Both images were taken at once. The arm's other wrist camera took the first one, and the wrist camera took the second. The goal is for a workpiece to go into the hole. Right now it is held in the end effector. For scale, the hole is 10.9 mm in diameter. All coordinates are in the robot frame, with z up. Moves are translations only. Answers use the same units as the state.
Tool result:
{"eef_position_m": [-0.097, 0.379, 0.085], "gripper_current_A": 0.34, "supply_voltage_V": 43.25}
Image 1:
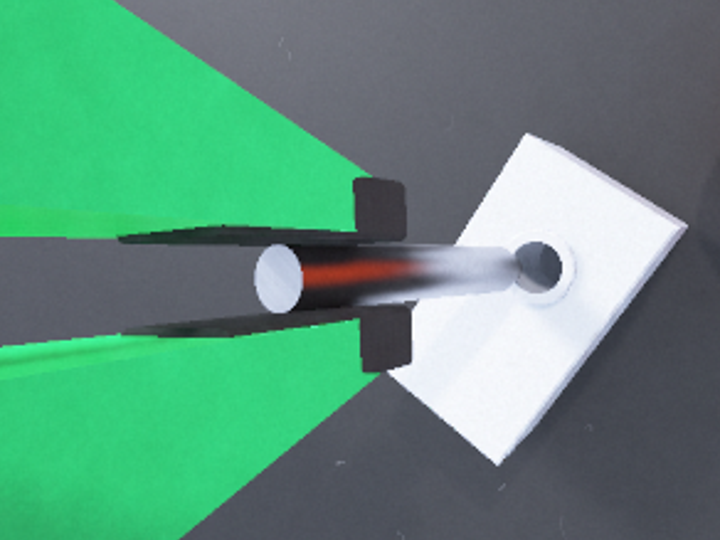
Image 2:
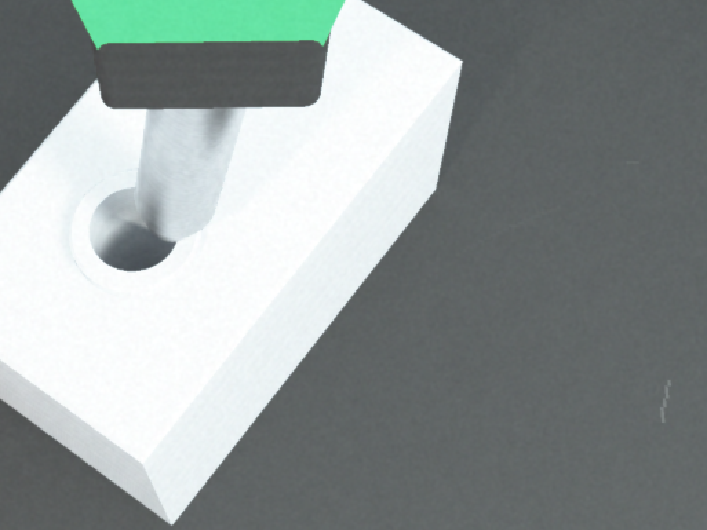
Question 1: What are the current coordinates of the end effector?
[-0.097, 0.379, 0.085]
